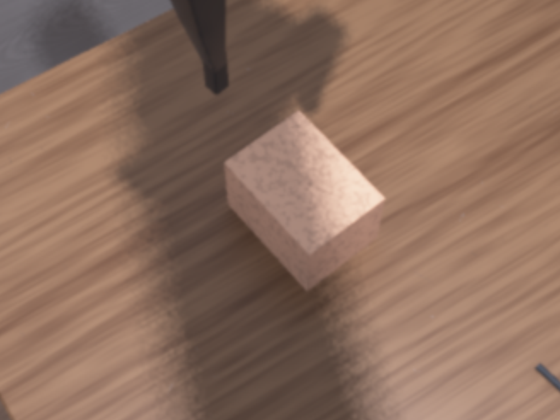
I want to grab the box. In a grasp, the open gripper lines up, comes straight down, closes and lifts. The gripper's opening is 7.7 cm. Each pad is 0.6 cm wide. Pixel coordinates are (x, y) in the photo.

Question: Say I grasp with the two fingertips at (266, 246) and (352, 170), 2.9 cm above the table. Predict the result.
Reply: It's held firmly, and lifts cleanly.
